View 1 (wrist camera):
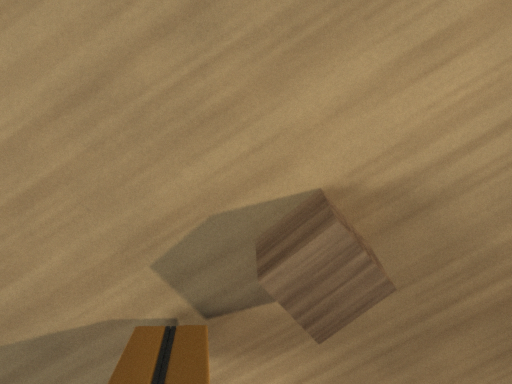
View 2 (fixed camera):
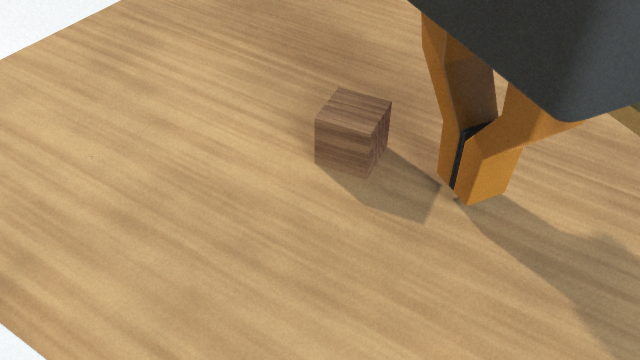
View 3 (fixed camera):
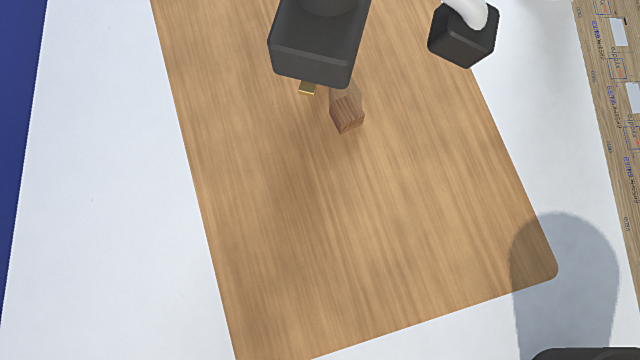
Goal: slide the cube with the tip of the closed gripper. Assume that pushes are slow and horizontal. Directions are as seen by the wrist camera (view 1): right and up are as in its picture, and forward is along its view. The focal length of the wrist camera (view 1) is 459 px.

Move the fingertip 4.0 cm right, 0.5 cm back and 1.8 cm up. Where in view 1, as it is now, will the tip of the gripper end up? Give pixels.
[319, 290]

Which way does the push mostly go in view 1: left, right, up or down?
right

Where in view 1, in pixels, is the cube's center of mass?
[319, 262]

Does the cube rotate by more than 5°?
Yes

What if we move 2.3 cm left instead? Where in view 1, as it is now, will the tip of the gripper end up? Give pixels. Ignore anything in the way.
[91, 351]
